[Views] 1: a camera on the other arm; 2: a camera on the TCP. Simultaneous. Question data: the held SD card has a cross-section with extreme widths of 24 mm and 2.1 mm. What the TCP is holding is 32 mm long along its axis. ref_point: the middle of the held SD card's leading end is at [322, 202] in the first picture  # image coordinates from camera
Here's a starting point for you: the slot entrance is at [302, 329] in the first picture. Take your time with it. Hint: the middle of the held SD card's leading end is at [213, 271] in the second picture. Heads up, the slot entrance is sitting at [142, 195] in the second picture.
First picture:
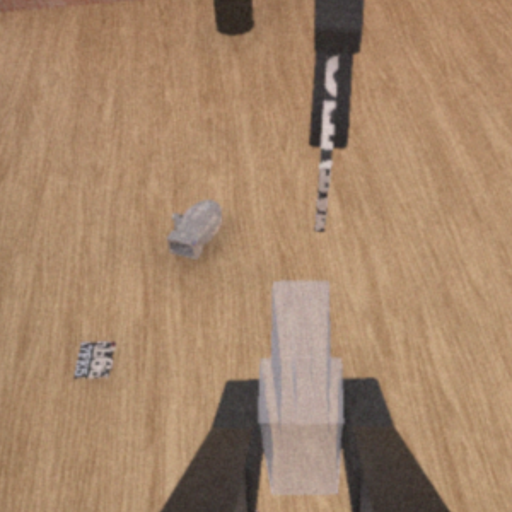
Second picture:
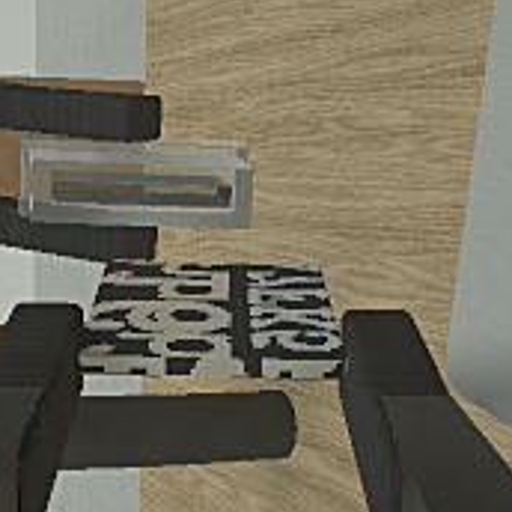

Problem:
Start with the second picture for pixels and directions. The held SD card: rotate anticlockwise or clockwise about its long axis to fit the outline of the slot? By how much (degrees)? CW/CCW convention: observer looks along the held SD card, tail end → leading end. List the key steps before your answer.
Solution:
Across its leading end, its midline runs from [107, 268] to [318, 273]
Matched to the slot, that would run from [107, 264] to [318, 277]
So it's rolled about 3° anticlockwise
Final answer: clockwise, 3°
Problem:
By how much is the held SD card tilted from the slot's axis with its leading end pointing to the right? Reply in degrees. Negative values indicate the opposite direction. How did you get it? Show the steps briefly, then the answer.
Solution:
Leading end at [213, 271]
30 mm back along its center line: [211, 359]
If it were straight, that would be at [260, 338]
The difference has a component of 48.2 px to the left
At about 10.94 px/mm, that's 48.2 / 10.94 = 4.4 mm
Its tail end leans asin(4.4 / 30) = 8° that way, so its leading end points to the right
Final answer: +8
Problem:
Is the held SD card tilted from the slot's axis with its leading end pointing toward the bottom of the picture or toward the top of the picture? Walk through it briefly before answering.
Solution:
Leading end at [213, 271]
30 mm back along its center line: [211, 359]
If it were straight, that would be at [260, 338]
The difference has a component of 20.5 px toward the bottom of the picture
At about 10.71 px/mm, that's 20.5 / 10.71 = 1.9 mm
Its tail end leans asin(1.9 / 30) = 4° that way, so its leading end points toward the top of the picture
Final answer: up
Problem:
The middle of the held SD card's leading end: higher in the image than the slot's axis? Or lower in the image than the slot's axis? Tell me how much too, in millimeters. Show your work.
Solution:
Leading end at [213, 271], slot at [142, 195]
Gap along the axis ≈ 31.7 mm
Pushed straight in, it lands at [180, 224]
Its miss has a component of 30.1 px toward the bottom of the picture
Scale that way ≈ 7.18 px/mm
Offset = 30.1 / 7.18 = 4.2 mm
Final answer: lower, 4.2 mm
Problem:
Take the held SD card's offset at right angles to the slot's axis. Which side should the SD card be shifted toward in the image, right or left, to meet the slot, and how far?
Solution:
Left, 5.2 mm
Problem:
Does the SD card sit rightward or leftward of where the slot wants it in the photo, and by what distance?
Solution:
Rightward, 5.2 mm
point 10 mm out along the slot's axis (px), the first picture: [302, 280]
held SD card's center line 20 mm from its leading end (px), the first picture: [328, 118]
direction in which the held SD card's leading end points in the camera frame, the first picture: [-0.08, 0.94, -0.32]
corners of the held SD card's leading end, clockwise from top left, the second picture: [107, 259], [319, 264], [318, 282], [107, 277]
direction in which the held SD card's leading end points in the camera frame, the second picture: [0.03, -0.25, 0.97]
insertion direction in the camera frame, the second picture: [-0.12, -0.19, 0.97]
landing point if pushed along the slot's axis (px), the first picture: [325, 344]
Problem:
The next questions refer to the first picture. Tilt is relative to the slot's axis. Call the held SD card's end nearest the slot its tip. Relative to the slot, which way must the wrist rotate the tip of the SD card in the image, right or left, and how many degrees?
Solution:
Right, 4 degrees
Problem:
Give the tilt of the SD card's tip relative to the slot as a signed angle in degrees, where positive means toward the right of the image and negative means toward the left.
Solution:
-4°
